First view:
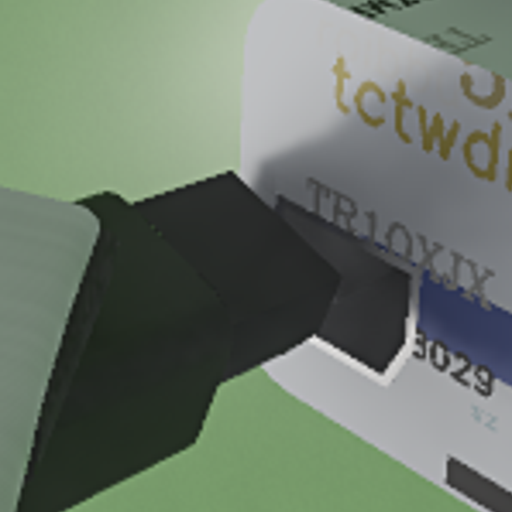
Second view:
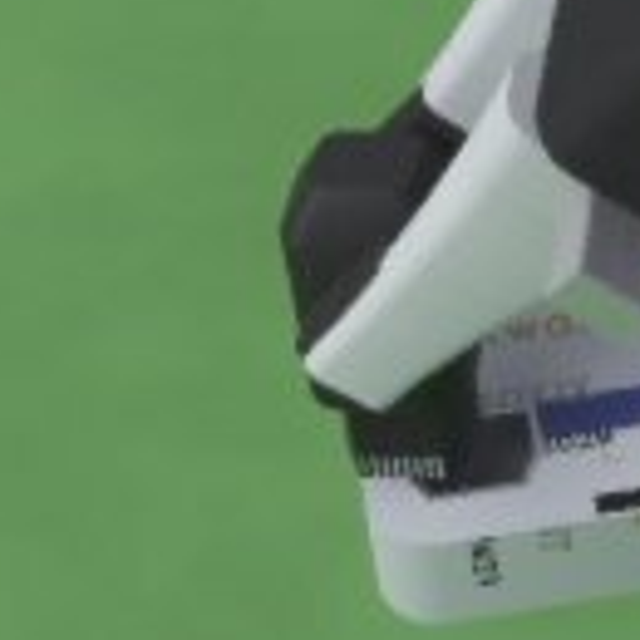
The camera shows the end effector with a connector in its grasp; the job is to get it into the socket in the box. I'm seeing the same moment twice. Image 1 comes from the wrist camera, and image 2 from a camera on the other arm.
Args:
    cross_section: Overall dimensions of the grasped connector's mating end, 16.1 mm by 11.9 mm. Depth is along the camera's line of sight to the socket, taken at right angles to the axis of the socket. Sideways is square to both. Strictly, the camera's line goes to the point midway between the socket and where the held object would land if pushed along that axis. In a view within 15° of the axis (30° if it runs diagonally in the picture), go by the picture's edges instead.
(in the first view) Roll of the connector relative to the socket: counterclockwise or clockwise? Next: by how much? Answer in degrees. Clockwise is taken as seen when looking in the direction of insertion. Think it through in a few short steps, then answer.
Across its tip, its midline runs from (216, 216) to (324, 322)
Matched to the socket, that would run from (212, 235) to (329, 303)
So it's rolled about 16° clockwise
=> Clockwise, 16 degrees
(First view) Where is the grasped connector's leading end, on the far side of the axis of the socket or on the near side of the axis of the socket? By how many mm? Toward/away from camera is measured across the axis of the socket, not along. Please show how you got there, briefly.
The first view: tip at (269, 268), socket at (342, 295)
The second view: tip at (412, 447), socket at (471, 453)
Let g be the gap along the axis, d the offset away from the first view's camera, and s the offset downward in the first view
s ≈ -5.4 mm
In the first view it looks 4.7 mm out along the axis: 0.79 g + 0.61 d + 0.01 s = 4.7
In the second view it looks 1.7 mm out along the axis: 0.67 g - 0.53 d - 0.52 s = 1.7
Solving: g = 2.2 mm, d = 4.9 mm
=> Far side, 4.9 mm
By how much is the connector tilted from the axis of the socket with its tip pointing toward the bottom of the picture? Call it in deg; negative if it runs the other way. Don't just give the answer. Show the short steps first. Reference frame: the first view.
Tip at (269, 268)
10 mm back along its center line: (184, 303)
If it were straight, that would be at (185, 310)
The difference has a component of 7.0 px toward the top of the picture
At about 11.21 px/mm, that's 7.0 / 11.21 = 0.6 mm
Its tail end leans asin(0.6 / 10) = 3° that way, so its tip points toward the bottom of the picture
=> 3
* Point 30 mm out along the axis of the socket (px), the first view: (64, 448)
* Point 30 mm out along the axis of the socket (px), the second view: (450, 287)
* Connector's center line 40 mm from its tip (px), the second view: (372, 201)
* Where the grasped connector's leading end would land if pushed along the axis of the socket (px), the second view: (414, 459)
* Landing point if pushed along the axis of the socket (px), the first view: (287, 259)
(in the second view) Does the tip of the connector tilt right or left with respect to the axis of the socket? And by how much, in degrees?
Right, 1 degree
